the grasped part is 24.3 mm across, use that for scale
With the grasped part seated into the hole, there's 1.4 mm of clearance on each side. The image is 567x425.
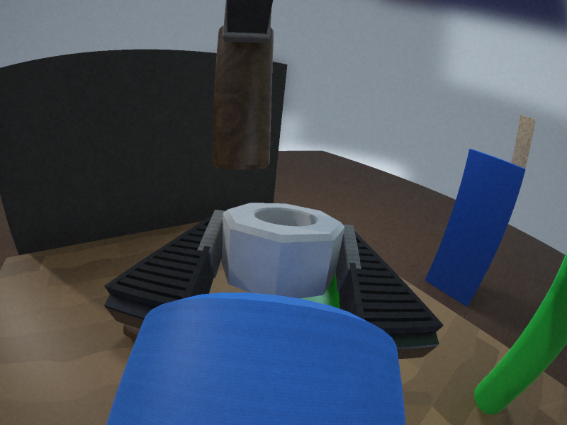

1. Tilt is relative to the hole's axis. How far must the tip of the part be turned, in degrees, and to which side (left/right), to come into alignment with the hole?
4 degrees, left
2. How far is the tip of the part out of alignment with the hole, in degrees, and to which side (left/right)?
4 degrees, right
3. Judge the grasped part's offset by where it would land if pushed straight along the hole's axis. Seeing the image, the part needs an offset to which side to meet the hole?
The right
